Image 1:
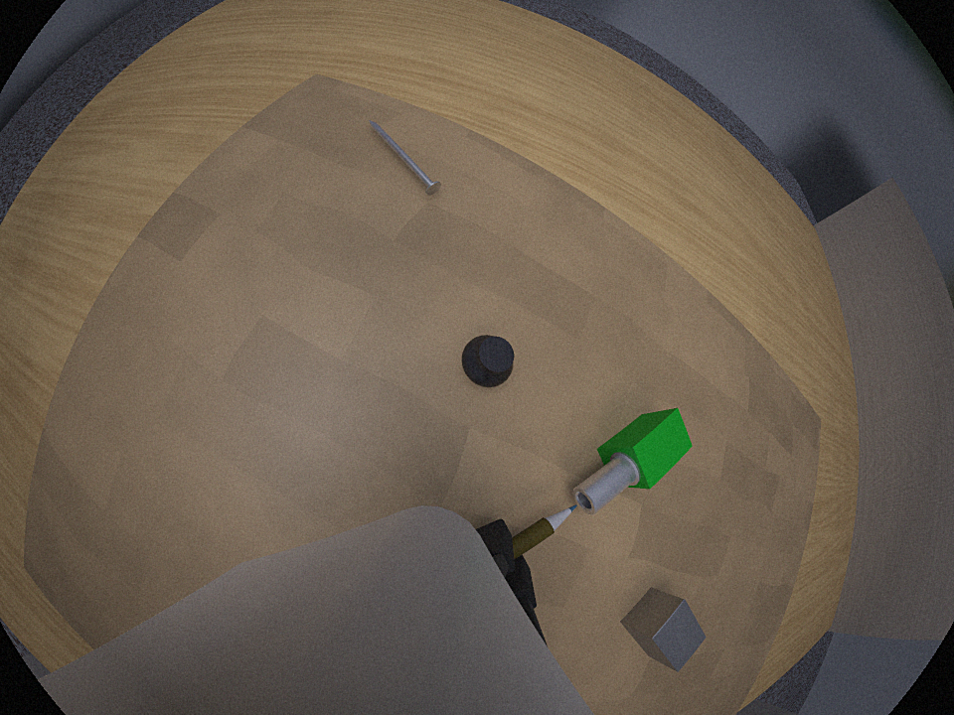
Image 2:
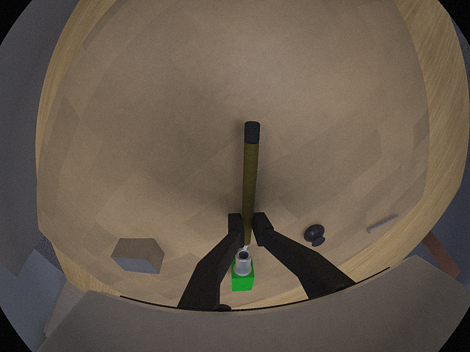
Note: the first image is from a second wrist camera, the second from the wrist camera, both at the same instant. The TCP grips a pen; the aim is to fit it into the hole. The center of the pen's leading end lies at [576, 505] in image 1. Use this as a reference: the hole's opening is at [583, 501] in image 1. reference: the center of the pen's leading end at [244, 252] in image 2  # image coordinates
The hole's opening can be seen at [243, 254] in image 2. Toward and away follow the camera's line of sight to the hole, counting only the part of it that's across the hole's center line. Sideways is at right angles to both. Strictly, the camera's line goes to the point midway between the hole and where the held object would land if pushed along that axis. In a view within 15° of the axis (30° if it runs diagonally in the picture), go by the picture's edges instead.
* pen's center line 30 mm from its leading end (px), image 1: [523, 541]
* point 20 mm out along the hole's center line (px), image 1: [550, 525]
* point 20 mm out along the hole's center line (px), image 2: [244, 242]
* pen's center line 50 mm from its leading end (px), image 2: [247, 214]
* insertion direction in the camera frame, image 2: [-0.01, 0.87, 0.49]
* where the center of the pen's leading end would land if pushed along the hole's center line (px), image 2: [244, 254]
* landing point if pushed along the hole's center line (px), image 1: [583, 500]
